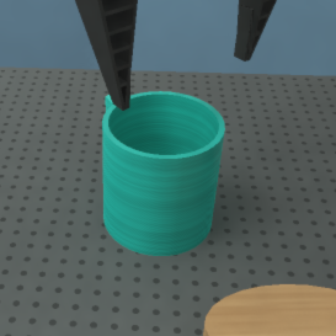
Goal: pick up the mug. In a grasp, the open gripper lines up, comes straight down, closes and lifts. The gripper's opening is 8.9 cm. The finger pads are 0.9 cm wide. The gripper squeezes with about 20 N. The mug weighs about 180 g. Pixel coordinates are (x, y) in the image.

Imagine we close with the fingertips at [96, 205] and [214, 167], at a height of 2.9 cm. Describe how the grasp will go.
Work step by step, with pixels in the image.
Way in: clear.
The fingers overlap it by 4.9 cm from their tips.
Width at the pads: 7.3 cm
Once gripped, the pads press on it head-on.
Weight: about 180 g
Center of mass: [154, 174], 0.7 cm horizontally from the middle of where it's gripped
The pads can hold that.
Answer: It's held firmly, and lifts cleanly.
